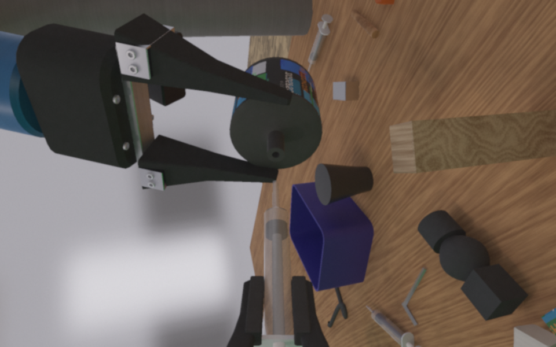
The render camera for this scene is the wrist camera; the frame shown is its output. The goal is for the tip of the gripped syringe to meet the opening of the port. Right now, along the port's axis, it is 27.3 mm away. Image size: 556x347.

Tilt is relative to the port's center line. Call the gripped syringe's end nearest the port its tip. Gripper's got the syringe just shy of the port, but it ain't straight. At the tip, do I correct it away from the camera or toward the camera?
Away

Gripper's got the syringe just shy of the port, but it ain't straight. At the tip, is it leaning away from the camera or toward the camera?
Toward

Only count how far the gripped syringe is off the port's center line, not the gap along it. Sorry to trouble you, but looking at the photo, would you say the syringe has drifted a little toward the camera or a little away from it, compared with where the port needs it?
toward

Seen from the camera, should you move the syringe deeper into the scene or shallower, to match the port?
Deeper
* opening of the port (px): (275, 154)
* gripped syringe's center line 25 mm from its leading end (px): (276, 222)
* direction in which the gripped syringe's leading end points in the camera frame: [-0.02, -0.77, 0.64]
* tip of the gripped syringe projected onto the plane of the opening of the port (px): (275, 151)
